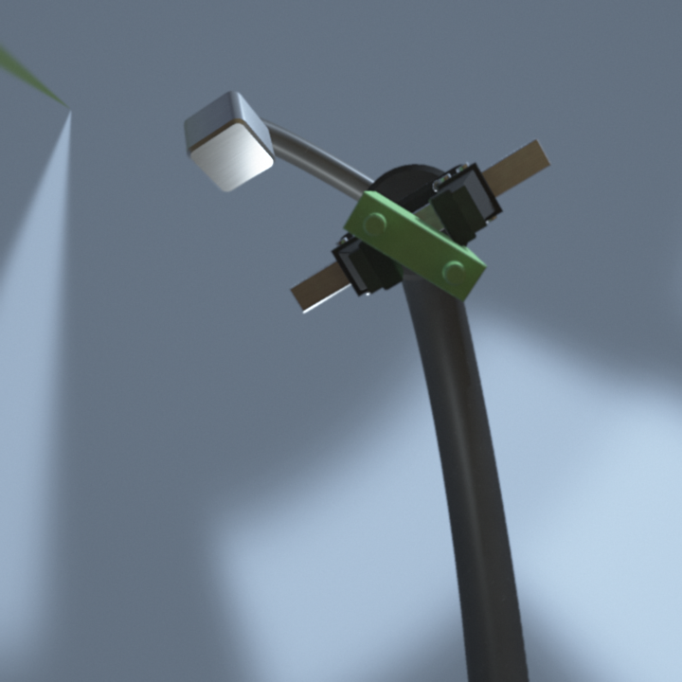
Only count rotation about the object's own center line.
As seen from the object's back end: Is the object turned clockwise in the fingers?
Yes
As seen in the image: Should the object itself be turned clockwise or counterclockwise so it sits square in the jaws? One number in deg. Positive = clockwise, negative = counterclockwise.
28
